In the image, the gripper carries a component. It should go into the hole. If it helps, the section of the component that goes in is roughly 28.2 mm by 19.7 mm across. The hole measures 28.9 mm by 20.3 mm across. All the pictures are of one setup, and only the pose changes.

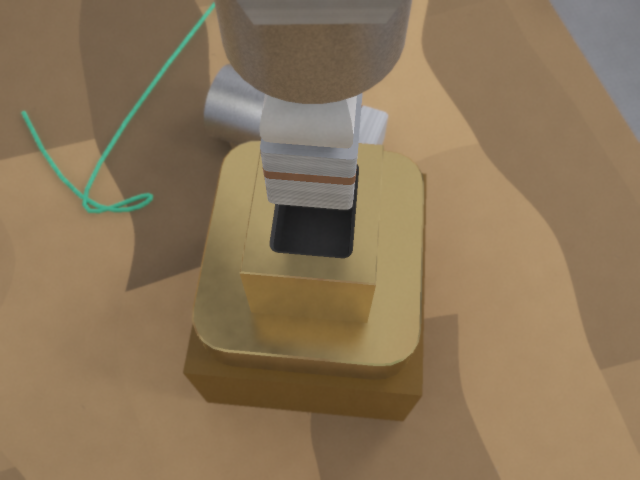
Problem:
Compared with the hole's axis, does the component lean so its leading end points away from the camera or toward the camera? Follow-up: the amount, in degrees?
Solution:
0°
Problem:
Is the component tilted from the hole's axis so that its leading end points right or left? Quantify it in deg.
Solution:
0°
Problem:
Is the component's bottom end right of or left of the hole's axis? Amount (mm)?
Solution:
0.0 mm
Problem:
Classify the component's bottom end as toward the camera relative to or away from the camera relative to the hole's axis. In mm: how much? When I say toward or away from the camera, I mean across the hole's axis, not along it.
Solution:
0.0 mm
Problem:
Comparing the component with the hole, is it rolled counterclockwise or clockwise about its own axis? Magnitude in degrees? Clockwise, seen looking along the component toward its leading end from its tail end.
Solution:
0°
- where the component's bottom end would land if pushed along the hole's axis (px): (315, 204)

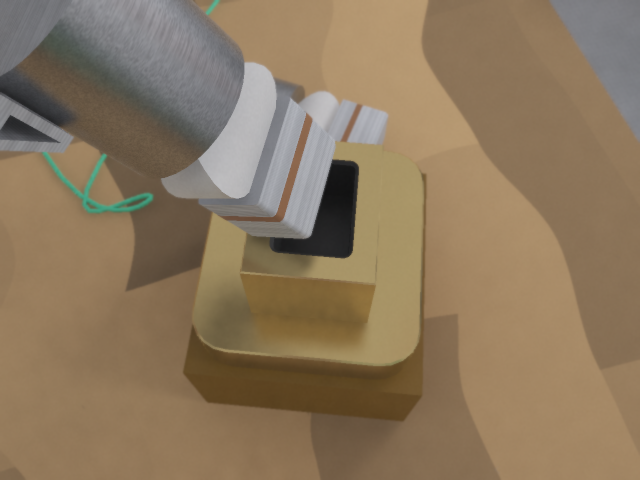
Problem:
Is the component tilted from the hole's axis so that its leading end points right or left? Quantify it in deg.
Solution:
right, 33°
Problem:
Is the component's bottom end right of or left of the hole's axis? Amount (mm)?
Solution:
left, 5.4 mm
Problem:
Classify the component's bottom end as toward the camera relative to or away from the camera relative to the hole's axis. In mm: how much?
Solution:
away, 0.6 mm
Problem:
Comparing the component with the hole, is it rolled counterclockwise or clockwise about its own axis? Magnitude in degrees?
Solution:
clockwise, 12°
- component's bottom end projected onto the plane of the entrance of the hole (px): (296, 203)

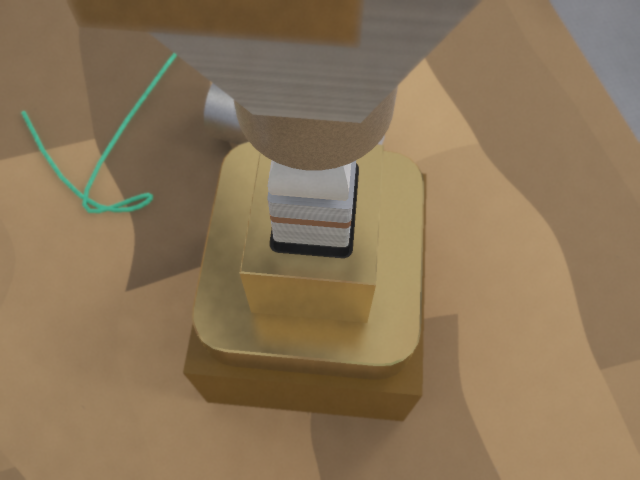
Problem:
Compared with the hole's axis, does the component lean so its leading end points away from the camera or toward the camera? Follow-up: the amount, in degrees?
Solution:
0°
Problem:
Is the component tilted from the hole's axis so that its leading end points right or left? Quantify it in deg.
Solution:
0°
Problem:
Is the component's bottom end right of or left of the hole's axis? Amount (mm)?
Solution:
0.0 mm
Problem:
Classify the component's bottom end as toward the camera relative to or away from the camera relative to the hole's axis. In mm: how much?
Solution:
0.0 mm
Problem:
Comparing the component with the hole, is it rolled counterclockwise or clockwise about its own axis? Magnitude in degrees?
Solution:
0°
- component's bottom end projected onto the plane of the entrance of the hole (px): (315, 204)

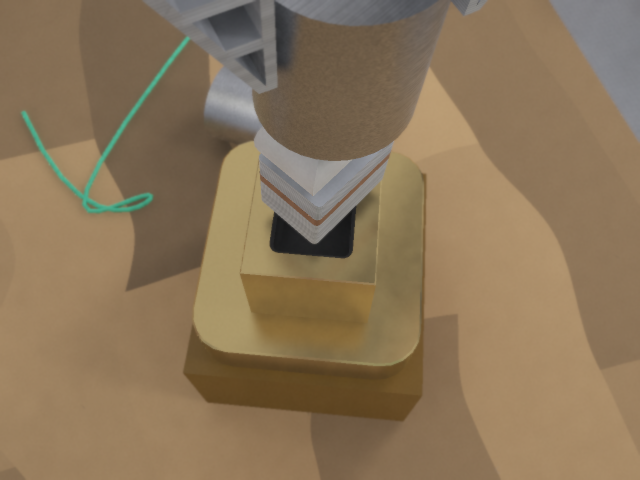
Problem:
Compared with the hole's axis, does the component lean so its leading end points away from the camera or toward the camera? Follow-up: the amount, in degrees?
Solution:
away, 2°
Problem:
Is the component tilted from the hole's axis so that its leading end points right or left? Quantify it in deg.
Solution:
left, 3°
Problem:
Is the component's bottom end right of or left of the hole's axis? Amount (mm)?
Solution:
right, 1.9 mm
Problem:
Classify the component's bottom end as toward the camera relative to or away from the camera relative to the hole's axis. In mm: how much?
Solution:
away, 1.6 mm
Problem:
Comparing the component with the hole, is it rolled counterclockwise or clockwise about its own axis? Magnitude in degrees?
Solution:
clockwise, 37°
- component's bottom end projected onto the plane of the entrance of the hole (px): (322, 200)

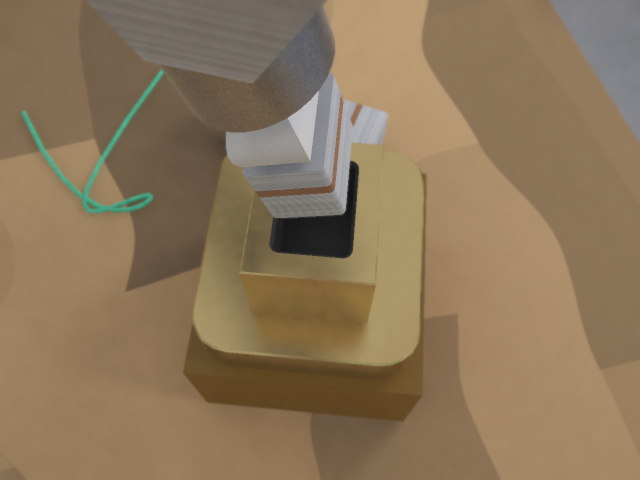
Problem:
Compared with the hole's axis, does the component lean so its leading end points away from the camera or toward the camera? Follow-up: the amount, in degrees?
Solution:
toward, 2°
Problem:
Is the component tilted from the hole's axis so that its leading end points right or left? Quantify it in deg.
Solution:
right, 16°
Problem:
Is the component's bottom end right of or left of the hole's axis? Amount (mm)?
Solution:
left, 0.2 mm
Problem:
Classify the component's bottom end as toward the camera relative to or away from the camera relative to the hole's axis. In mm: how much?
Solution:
away, 5.3 mm
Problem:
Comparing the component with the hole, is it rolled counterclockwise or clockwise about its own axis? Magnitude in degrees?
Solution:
0°
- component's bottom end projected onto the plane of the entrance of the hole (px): (314, 188)

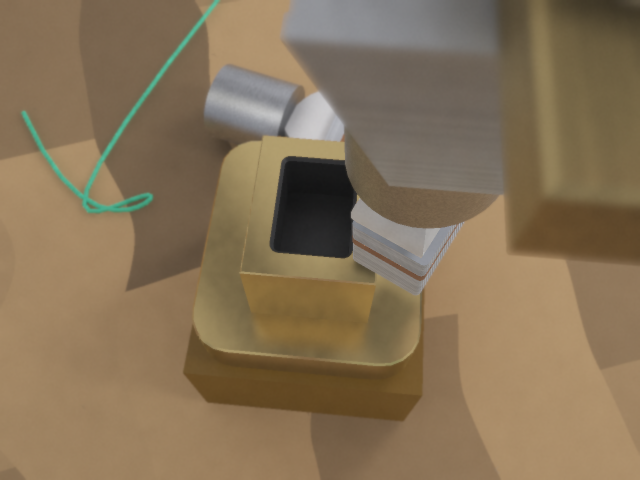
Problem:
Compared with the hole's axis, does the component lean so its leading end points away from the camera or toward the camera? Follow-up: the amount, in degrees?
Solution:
away, 2°
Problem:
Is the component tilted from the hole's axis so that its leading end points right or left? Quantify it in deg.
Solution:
right, 3°
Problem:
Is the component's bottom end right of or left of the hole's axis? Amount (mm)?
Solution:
right, 26.6 mm
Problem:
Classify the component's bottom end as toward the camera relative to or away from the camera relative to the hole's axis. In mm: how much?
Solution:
toward, 7.1 mm
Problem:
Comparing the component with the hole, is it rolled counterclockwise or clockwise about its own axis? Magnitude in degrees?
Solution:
clockwise, 28°
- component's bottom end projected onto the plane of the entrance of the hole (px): (409, 241)

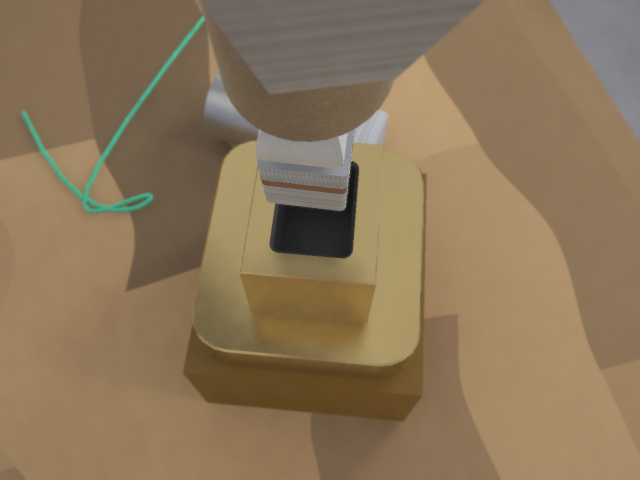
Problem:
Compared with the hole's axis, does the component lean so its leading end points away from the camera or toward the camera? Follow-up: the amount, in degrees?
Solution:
away, 8°
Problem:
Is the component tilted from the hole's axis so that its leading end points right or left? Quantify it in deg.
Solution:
right, 1°
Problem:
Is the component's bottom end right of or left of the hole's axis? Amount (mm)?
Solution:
left, 0.7 mm
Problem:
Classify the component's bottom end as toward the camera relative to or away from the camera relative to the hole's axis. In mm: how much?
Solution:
away, 4.2 mm
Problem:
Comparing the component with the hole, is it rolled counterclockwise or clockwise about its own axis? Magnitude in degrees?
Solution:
clockwise, 2°
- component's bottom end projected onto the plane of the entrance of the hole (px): (313, 191)

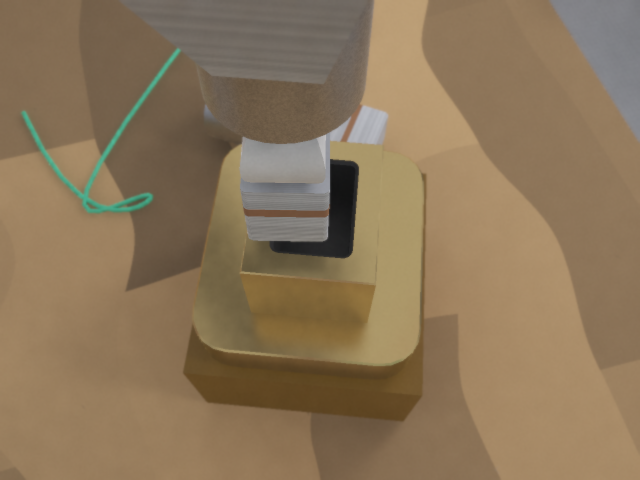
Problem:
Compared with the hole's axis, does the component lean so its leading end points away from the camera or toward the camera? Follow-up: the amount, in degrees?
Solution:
toward, 5°
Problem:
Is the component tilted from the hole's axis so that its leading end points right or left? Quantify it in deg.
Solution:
left, 1°
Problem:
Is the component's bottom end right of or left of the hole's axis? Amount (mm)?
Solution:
left, 6.8 mm
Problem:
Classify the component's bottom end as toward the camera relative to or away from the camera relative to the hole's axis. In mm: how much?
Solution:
toward, 2.2 mm
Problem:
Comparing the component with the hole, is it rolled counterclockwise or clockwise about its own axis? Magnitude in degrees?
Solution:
counterclockwise, 5°
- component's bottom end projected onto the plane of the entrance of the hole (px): (291, 213)
